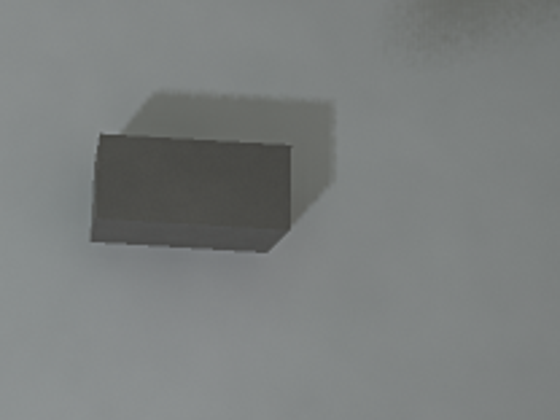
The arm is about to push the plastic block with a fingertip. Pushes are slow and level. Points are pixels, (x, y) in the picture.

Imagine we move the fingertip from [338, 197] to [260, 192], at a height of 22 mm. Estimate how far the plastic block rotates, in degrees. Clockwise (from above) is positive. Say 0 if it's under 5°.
0
